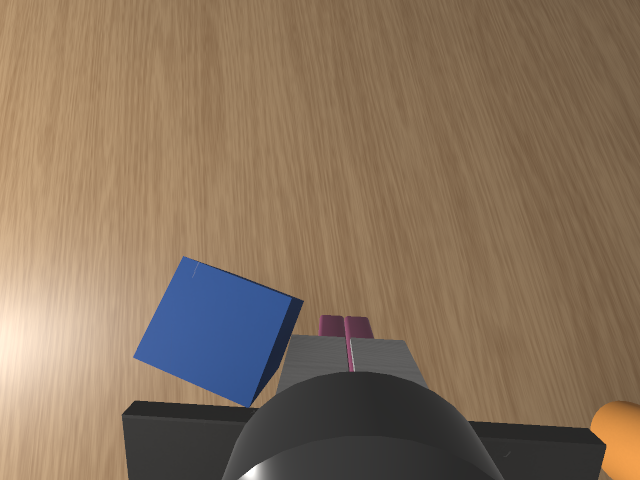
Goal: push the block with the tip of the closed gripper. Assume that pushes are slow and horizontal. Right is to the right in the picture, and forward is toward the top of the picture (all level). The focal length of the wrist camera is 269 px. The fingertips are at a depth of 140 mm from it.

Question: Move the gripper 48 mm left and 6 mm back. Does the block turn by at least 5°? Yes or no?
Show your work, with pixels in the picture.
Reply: The push goes from (342, 335) to (250, 347).
In the picture, it goes mostly left.
The center of mass is at (239, 322). Projected to the push's height, it's at (251, 319).
The push's line passes below the center of mass.
Pushing left, below the center of mass, turns it clockwise.
Answer: Yes

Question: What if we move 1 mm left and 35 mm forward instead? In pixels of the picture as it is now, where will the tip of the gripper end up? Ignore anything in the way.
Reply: (340, 268)

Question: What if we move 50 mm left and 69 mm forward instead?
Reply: (255, 211)

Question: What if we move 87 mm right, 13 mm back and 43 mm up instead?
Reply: (602, 387)

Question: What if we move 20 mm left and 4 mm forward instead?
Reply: (305, 326)
